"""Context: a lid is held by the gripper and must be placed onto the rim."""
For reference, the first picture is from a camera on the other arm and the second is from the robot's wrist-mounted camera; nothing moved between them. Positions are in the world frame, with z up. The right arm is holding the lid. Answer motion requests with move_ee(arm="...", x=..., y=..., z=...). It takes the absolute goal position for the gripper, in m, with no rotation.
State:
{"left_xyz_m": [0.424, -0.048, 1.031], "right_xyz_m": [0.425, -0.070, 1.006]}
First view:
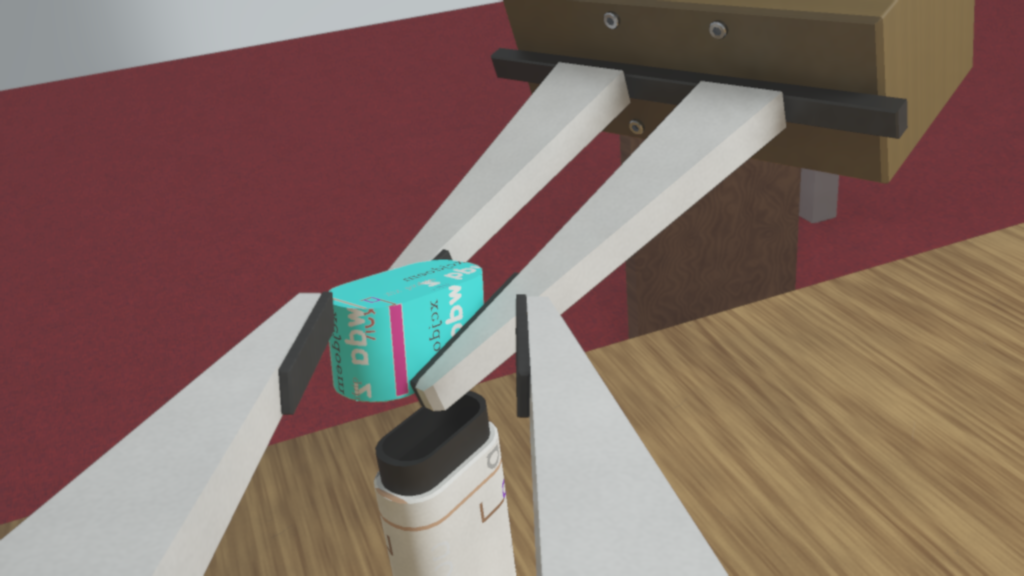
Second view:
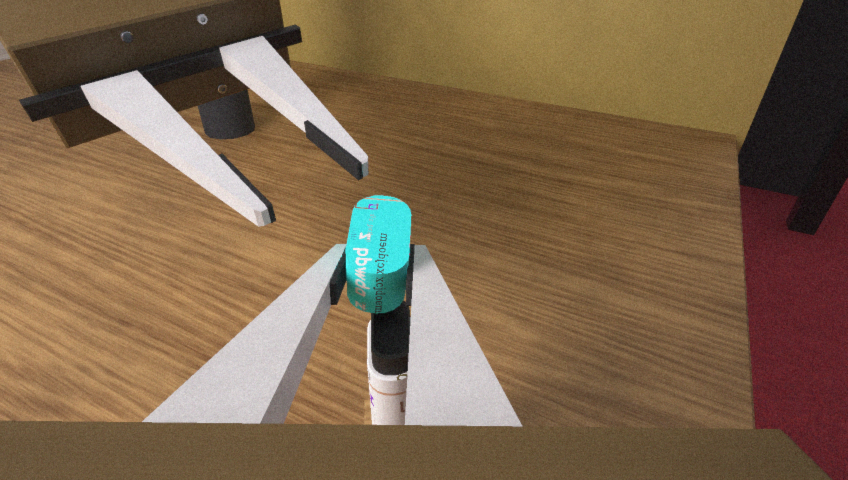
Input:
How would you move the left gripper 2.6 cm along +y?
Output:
move_ee(arm="left", x=0.424, y=-0.022, z=1.031)
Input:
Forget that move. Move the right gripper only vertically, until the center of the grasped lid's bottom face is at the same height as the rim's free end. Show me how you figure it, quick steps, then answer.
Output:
Now at [0.425, -0.070, 1.006]
Move by [0.000, 0.000, -0.021]
x: 0.425 + 0.000 = 0.425
y: -0.070 + 0.000 = -0.070
z: 1.006 - 0.021 = 0.985
Answer: move_ee(arm="right", x=0.425, y=-0.070, z=0.985)
